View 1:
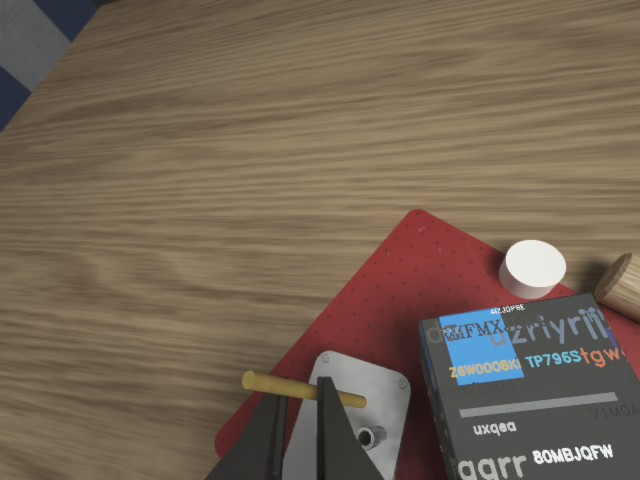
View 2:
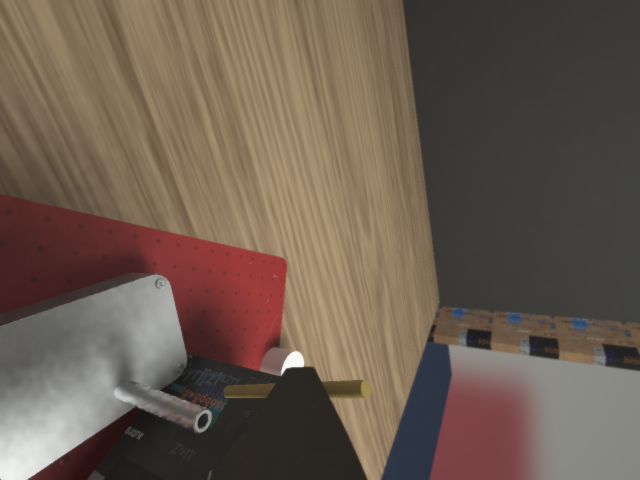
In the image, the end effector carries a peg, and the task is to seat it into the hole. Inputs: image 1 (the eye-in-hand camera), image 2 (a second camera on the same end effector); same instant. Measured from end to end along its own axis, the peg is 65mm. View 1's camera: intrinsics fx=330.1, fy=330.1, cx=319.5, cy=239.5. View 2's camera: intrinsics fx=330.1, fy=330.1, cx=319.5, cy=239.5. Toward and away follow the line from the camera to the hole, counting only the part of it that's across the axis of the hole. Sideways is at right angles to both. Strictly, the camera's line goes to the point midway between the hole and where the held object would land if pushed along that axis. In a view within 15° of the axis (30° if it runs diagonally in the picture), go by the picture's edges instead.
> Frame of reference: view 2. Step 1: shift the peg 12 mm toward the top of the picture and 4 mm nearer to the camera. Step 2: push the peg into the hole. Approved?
No. That move goes the wrong way. Swing the peg's back end 8 degrees toward the bottom of the picture and 16 degrees further from the camera, pivoting on its tip. Shift the peg 12 mm toward the bottom of the picture and 4 mm nearer to the camera. Then guide it straight in.
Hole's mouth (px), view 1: (364, 438)
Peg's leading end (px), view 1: (361, 402)
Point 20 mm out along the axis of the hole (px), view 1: (356, 440)
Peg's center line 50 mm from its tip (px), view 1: (283, 386)
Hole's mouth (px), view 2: (203, 420)
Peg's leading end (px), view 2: (228, 391)
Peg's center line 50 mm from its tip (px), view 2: (325, 389)
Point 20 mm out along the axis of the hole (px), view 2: (244, 437)
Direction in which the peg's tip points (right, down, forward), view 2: [-0.73, 0.29, 0.61]
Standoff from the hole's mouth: 2 mm
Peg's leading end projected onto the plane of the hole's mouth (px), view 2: (225, 390)
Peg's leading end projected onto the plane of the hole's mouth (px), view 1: (362, 402)
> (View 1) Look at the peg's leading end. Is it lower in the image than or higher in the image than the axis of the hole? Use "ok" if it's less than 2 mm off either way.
Higher
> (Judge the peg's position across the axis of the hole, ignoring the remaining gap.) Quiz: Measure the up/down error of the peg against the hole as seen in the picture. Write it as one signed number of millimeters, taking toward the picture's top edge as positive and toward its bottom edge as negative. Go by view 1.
+12 mm
